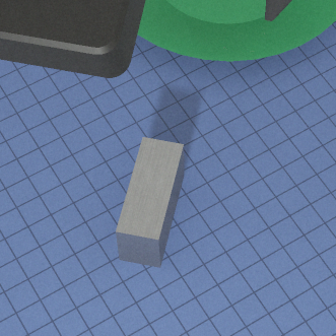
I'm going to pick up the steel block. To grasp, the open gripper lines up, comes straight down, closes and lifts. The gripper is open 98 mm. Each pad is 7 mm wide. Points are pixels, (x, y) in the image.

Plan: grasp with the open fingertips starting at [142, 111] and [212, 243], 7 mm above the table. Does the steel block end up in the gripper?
No.
